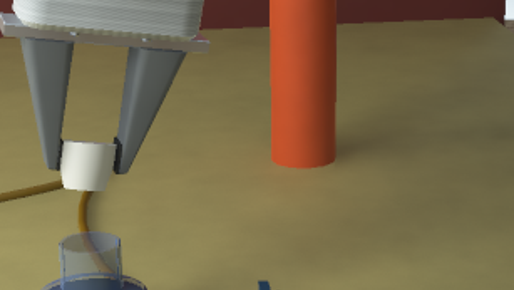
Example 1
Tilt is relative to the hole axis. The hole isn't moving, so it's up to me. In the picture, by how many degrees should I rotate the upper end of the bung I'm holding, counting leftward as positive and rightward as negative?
7°
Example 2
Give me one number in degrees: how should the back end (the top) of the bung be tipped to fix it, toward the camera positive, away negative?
+14°
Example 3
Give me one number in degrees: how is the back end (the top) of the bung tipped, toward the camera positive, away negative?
-14°
